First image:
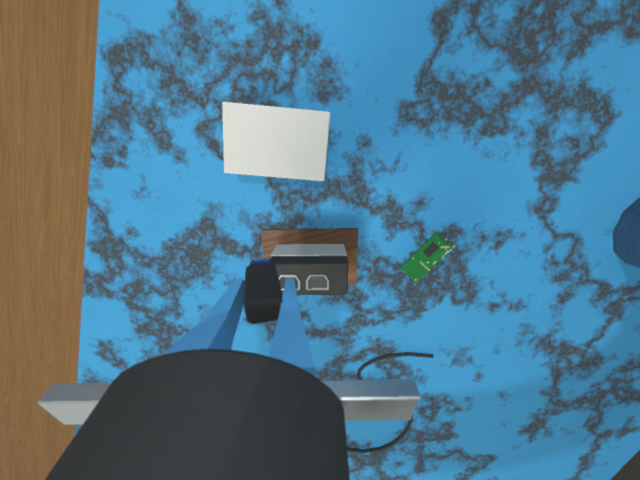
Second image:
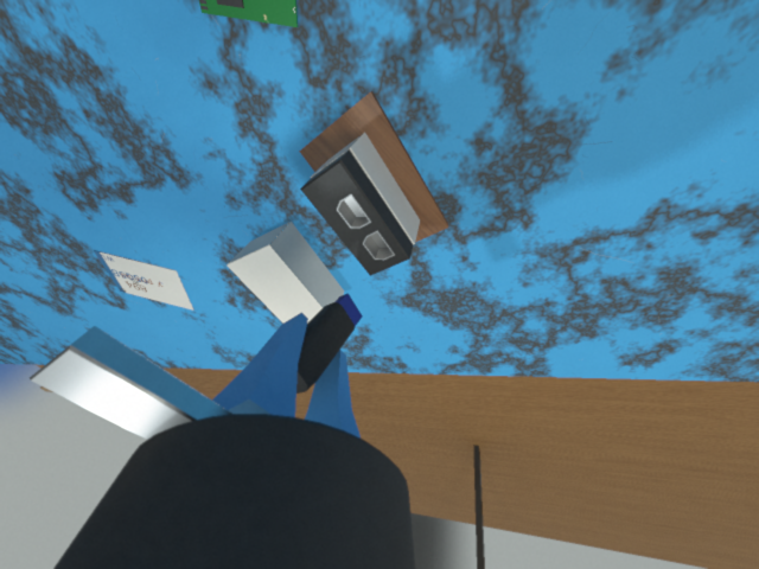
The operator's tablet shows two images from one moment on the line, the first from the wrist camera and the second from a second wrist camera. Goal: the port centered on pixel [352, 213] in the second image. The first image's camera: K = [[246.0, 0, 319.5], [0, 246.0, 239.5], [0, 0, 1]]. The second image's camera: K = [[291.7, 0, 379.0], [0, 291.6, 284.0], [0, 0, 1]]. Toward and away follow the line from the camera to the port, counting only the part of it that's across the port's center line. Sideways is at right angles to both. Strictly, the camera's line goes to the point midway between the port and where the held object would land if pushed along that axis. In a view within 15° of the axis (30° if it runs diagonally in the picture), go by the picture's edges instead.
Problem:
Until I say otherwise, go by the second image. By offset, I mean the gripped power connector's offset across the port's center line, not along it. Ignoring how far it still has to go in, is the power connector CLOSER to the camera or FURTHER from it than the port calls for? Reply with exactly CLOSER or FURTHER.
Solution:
FURTHER

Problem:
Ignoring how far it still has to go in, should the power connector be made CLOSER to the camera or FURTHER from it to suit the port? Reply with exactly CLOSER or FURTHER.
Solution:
CLOSER

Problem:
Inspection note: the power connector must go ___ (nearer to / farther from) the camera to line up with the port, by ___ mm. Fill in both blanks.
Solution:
Nearer to, 37 mm

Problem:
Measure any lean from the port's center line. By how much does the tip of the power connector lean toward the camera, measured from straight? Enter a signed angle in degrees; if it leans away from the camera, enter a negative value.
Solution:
-8°

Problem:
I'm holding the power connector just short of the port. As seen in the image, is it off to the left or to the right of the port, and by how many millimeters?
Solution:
To the right, 18 mm

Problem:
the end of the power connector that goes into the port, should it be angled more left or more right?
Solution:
left

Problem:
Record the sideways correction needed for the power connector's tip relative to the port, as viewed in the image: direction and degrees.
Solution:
Left, 12°
